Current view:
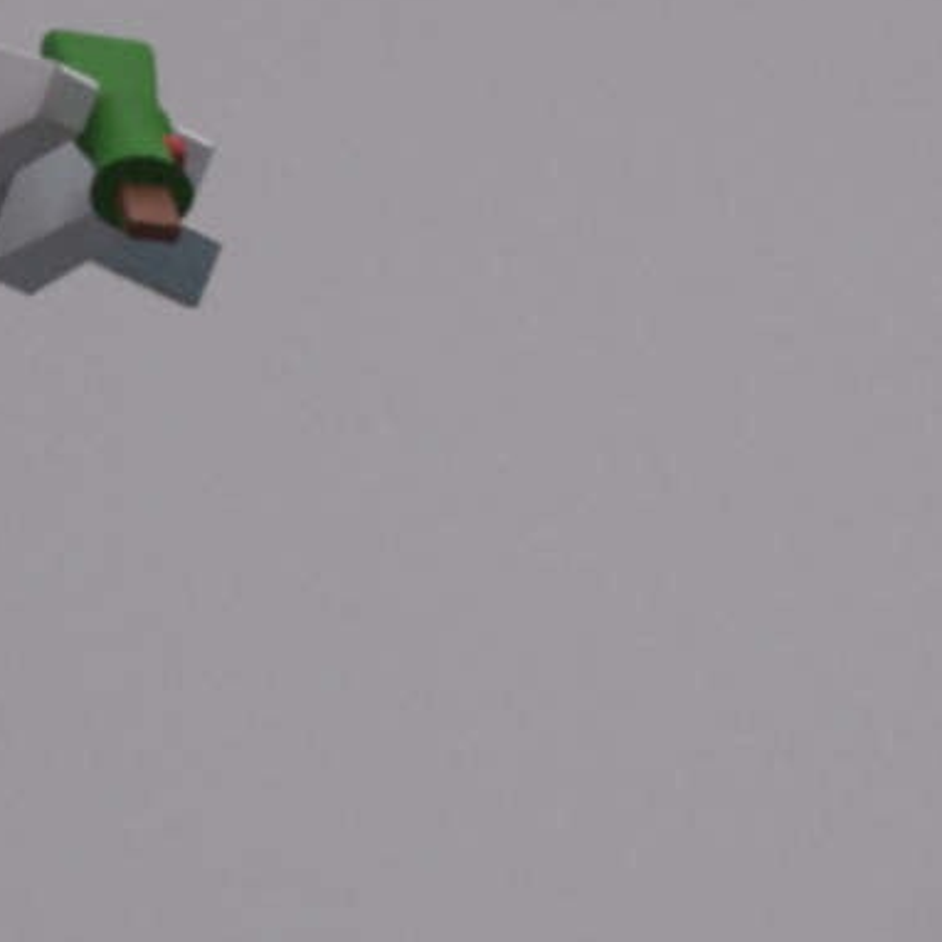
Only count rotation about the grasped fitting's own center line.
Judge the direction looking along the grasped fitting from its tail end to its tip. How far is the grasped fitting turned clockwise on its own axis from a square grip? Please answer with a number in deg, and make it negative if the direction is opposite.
21
